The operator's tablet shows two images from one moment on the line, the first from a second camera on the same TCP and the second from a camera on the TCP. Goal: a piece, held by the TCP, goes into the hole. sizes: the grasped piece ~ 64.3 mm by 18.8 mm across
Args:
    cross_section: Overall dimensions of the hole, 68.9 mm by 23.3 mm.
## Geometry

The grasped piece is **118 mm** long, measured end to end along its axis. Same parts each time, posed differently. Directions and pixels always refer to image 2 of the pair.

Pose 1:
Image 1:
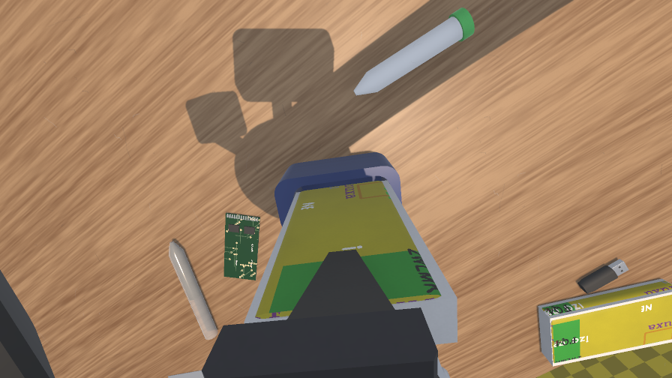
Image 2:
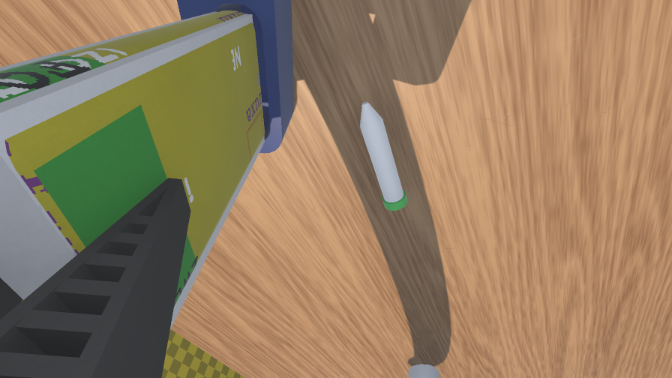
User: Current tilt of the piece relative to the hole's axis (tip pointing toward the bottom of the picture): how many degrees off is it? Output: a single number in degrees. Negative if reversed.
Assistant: +0.1
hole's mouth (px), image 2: [244, 82]
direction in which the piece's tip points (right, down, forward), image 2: [0.03, -0.60, 0.80]
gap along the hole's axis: 3 mm

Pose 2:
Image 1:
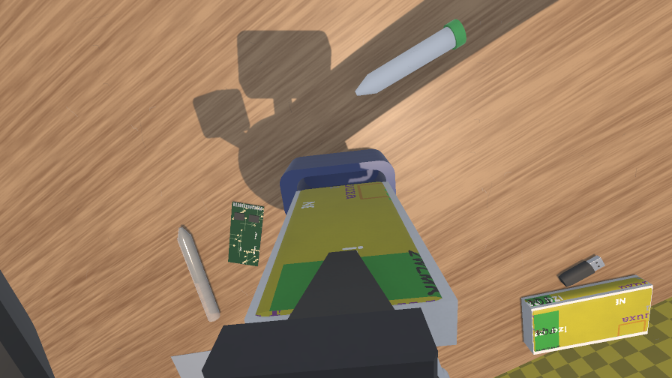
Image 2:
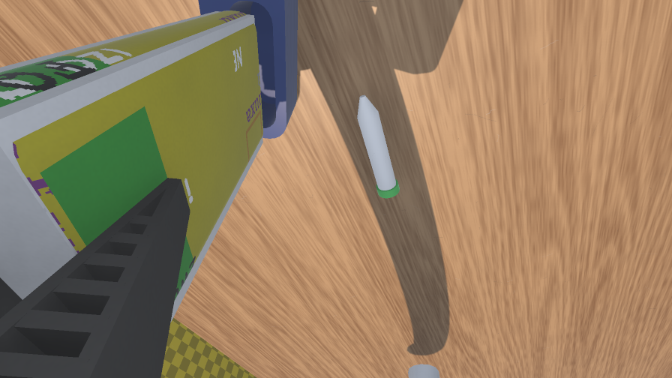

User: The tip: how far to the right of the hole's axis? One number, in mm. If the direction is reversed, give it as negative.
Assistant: 0

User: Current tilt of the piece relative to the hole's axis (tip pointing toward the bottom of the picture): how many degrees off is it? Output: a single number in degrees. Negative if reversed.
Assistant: 0.0
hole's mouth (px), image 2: [254, 72]
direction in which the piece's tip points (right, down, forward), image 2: [0.03, -0.60, 0.80]
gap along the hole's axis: 22 mm

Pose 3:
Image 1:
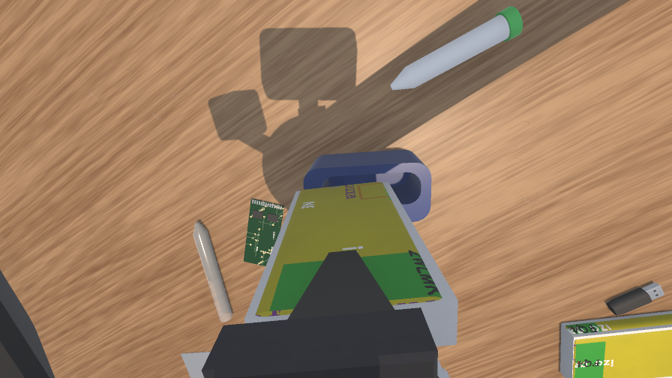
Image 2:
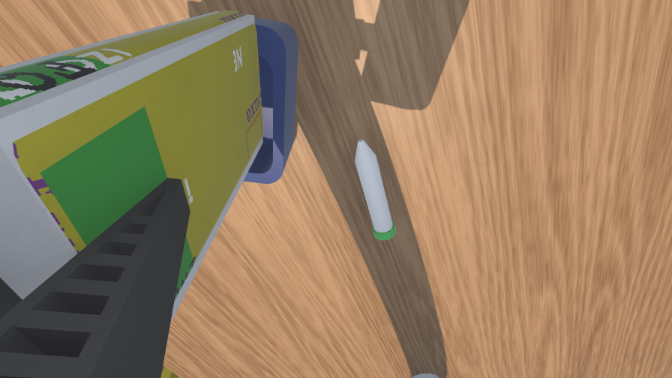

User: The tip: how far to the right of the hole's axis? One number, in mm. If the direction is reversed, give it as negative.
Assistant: -1

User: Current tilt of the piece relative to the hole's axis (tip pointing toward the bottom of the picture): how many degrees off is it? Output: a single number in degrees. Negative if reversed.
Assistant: -4.0
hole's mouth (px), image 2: [252, 120]
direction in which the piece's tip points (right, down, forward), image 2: [0.03, -0.60, 0.80]
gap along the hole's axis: 4 mm

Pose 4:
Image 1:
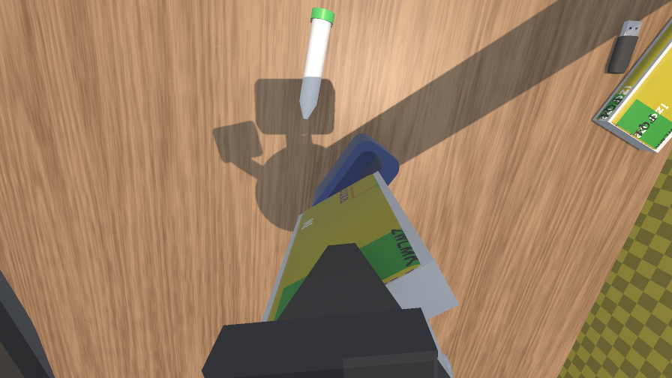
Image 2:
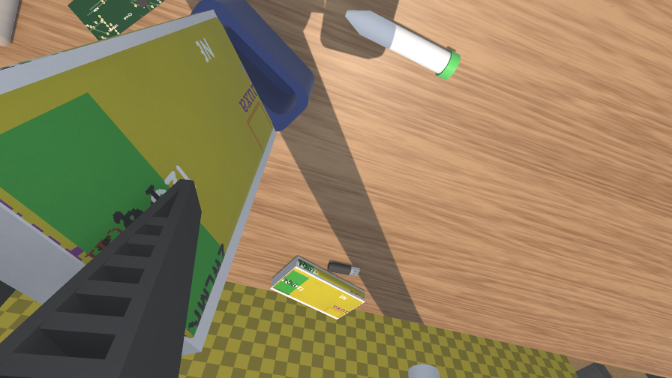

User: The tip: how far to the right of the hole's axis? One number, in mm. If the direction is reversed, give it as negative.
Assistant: +6

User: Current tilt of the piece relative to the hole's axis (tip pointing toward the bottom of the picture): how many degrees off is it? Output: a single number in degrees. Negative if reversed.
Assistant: -0.2
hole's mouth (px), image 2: [253, 73]
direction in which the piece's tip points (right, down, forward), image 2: [-0.01, -0.60, 0.80]
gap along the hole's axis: 53 mm
